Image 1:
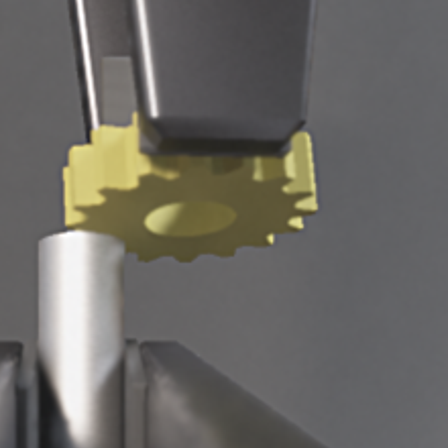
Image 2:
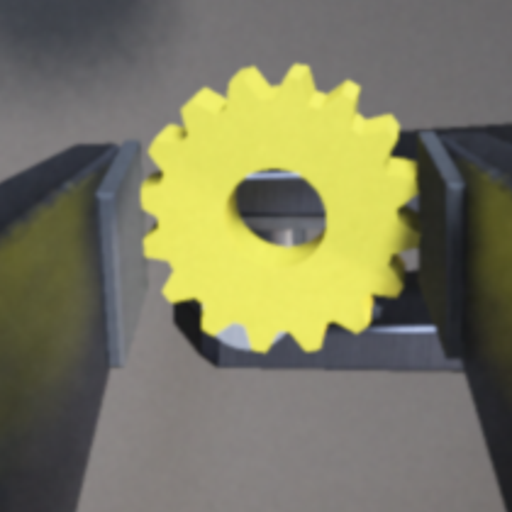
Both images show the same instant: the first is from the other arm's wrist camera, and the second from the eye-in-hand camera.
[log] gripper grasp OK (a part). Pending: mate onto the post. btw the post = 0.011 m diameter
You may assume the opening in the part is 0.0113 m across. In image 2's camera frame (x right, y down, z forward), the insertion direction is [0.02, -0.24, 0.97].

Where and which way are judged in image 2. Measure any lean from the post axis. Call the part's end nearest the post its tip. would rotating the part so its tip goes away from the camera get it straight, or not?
yes

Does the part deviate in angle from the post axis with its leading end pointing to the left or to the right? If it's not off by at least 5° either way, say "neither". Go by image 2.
right

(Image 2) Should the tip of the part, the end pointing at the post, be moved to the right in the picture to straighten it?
No

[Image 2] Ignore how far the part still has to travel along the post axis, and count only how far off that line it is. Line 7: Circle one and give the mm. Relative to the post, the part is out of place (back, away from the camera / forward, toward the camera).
Forward, toward the camera, 14 mm

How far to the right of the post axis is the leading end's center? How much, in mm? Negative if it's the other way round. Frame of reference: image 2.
4

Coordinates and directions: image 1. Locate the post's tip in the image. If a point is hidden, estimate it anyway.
[81, 243]

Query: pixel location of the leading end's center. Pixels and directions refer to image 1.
[190, 219]

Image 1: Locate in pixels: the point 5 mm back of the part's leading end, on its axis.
[188, 182]

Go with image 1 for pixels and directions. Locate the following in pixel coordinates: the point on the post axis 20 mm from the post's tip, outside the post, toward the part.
[81, 93]

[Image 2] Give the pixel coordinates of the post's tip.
[249, 305]

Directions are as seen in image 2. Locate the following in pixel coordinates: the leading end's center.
[284, 199]

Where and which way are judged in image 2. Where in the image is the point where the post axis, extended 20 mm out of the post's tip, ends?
[245, 367]

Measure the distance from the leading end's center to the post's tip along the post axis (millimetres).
2 mm

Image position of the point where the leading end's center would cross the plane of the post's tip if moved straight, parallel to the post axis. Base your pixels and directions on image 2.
[284, 195]

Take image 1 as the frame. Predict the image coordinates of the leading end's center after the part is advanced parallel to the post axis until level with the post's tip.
[190, 237]

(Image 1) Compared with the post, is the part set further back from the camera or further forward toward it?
Further forward
